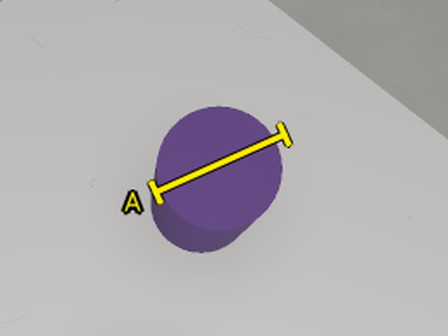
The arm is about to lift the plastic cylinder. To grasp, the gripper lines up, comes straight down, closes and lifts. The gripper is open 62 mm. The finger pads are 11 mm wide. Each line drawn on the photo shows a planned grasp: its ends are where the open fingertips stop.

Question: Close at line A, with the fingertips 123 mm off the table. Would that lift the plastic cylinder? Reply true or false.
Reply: false
